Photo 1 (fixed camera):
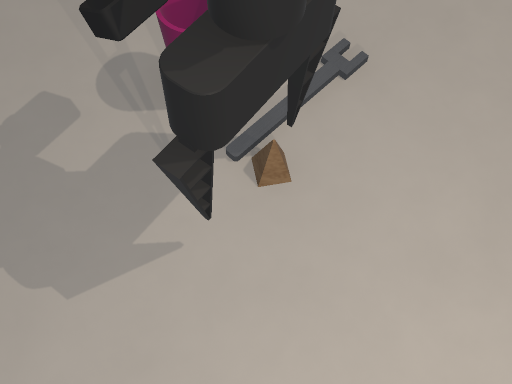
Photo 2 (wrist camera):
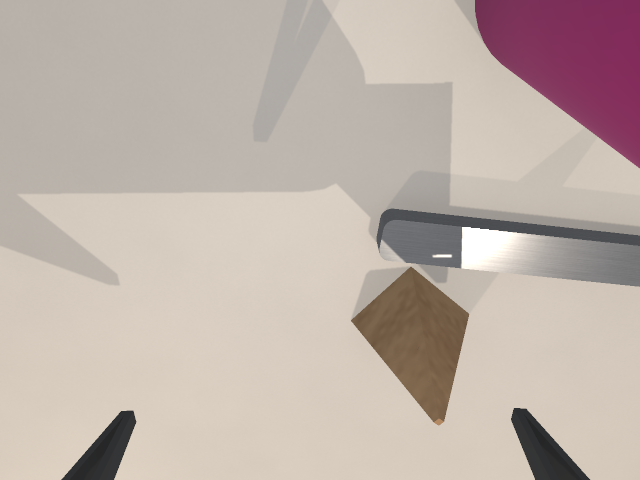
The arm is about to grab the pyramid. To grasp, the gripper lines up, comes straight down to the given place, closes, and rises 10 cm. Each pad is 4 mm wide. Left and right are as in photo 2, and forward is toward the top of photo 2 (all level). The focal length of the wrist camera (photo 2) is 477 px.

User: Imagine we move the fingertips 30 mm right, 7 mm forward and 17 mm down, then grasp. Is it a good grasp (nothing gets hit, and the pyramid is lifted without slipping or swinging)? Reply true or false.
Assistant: false

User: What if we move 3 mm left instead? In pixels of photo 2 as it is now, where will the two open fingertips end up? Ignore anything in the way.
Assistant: (122, 416) and (500, 413)
